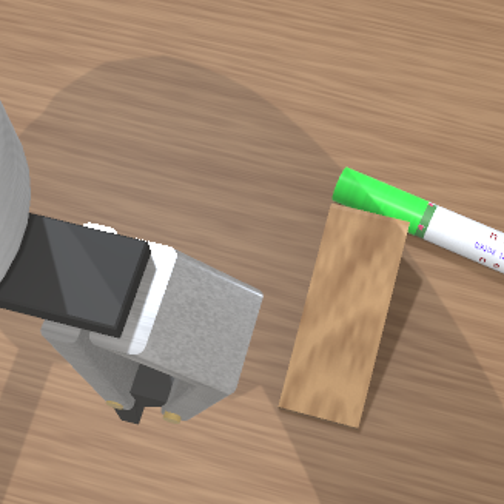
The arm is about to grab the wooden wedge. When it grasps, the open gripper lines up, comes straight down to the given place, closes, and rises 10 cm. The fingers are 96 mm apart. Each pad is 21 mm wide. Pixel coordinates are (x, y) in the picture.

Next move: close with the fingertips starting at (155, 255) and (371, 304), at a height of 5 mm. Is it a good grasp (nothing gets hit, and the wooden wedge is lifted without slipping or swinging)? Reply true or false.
false
